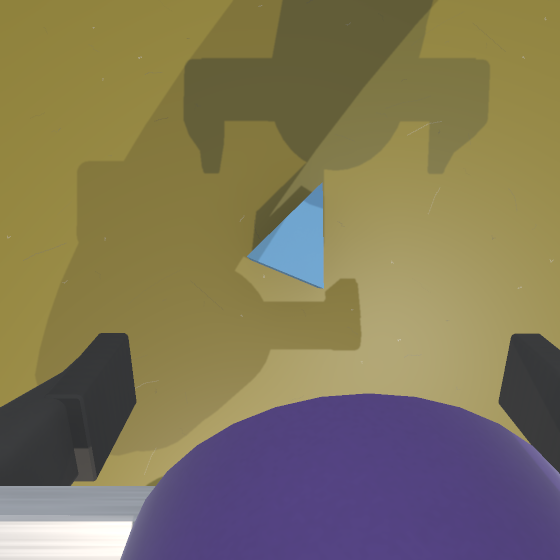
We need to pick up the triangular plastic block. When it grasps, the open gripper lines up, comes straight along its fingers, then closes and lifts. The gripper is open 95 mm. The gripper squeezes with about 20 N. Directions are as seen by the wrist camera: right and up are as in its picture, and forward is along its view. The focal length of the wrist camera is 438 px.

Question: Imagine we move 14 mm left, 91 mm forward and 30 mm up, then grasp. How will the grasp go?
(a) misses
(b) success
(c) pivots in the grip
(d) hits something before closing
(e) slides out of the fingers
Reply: b
